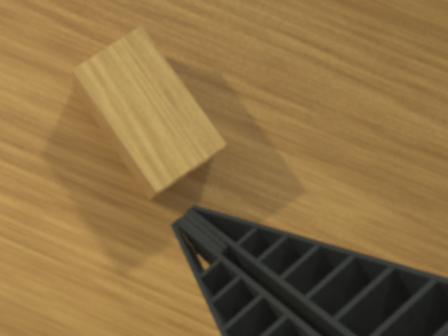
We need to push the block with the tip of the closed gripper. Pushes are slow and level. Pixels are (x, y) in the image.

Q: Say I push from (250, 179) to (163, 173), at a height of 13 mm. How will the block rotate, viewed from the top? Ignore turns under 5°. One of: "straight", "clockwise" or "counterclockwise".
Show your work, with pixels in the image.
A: In the image, it goes mostly left.
The center of mass is at (145, 114).
The push's line passes below the center of mass.
Pushing left, below the center of mass, turns it clockwise.
Answer: clockwise
